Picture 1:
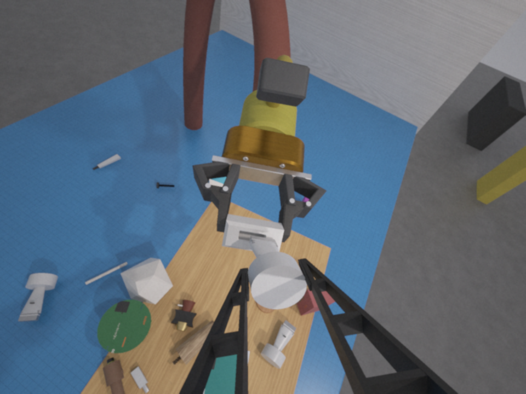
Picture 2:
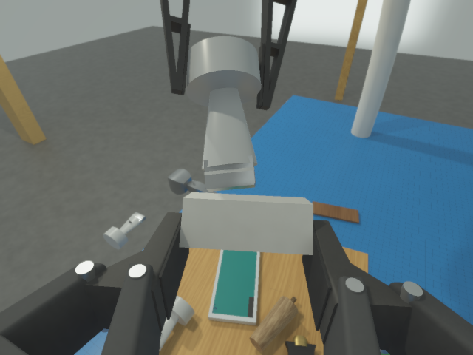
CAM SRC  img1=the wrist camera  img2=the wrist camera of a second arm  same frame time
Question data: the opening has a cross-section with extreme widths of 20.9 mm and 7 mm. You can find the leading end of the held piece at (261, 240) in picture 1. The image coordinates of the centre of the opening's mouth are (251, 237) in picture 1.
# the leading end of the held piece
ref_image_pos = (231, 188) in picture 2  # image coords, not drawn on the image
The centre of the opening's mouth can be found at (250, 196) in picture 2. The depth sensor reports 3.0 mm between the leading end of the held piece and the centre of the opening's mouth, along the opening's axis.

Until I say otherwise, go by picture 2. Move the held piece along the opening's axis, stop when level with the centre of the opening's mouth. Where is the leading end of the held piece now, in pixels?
(230, 195)

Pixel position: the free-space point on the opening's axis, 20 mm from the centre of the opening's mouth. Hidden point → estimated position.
(253, 148)

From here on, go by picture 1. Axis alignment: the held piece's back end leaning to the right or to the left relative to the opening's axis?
right

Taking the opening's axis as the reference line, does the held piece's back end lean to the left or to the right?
right

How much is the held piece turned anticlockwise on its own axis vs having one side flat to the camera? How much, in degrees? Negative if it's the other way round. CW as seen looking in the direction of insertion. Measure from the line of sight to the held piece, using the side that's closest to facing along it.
-33

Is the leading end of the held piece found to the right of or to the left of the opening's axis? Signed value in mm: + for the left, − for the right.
-8

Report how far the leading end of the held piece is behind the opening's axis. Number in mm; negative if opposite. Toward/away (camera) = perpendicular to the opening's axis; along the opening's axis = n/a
+2

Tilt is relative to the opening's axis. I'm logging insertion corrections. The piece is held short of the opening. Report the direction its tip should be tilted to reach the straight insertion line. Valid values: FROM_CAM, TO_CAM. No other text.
FROM_CAM

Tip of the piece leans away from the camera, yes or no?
No

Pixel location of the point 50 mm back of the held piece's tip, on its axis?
(276, 278)

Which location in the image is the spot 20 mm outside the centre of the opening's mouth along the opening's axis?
(252, 247)

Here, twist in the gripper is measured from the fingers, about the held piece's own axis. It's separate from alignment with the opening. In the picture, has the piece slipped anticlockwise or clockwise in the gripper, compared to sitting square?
clockwise

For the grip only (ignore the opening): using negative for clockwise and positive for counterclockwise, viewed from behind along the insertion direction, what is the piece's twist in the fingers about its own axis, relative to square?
-23°

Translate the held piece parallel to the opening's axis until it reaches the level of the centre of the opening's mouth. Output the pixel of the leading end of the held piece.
(261, 239)

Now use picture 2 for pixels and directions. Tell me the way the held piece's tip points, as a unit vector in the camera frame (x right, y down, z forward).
[0.08, 0.97, -0.23]
